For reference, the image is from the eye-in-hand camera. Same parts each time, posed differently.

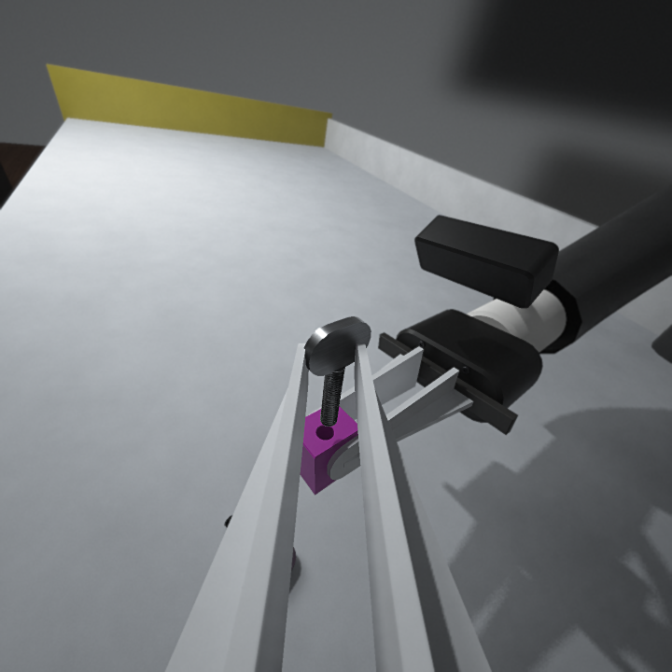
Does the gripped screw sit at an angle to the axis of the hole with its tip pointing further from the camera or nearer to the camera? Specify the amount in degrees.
Further, 3°
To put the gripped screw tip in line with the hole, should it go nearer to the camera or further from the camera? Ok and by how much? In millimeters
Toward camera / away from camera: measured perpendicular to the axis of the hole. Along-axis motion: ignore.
Further, 1.9 mm
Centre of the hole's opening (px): (325, 432)
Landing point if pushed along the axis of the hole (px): (328, 435)

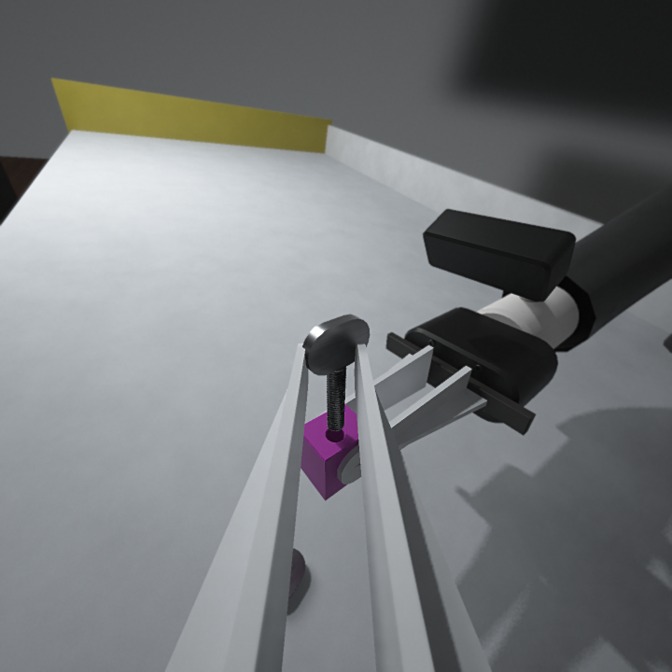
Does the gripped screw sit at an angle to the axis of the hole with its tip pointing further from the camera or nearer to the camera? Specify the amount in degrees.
0°
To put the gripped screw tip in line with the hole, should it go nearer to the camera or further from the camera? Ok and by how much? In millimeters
0.0 mm
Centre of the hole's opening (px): (335, 434)
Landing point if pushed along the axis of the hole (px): (335, 434)
